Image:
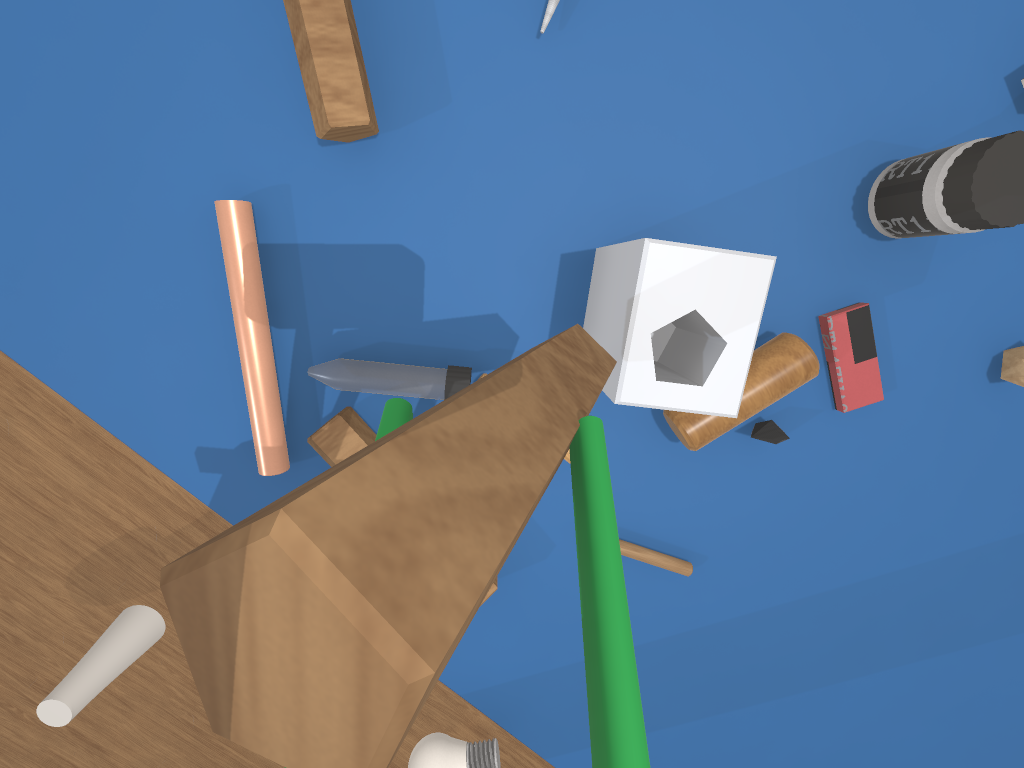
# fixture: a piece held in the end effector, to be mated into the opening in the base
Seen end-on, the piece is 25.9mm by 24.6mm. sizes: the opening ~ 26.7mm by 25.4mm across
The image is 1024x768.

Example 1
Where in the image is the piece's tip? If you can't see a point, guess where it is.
(572,367)

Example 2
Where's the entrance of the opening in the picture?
(686,351)

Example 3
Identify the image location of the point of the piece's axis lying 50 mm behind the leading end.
(525,415)

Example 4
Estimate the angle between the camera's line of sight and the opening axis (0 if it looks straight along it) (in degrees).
24°

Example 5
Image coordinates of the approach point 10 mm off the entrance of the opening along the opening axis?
(698,356)

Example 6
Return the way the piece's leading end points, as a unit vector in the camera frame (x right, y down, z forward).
[0.31, -0.23, 0.92]

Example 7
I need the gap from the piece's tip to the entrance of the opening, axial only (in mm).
15.6 mm

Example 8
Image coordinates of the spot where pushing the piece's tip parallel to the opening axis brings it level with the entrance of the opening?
(565,358)

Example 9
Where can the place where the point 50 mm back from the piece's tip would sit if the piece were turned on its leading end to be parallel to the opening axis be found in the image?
(612,415)

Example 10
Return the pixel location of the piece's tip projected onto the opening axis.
(706,359)

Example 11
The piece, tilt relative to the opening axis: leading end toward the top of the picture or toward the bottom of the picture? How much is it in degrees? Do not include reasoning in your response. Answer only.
up, 1°

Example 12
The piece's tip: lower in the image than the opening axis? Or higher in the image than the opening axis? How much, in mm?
lower, 2.2 mm

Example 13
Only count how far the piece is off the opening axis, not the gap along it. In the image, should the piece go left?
No

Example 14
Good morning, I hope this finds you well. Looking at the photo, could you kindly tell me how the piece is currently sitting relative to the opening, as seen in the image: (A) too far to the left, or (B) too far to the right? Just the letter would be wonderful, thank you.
A

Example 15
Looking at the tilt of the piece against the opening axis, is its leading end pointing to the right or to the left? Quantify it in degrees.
right, 20°

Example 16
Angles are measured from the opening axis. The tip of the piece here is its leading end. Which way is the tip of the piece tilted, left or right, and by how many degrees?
Right, 20 degrees
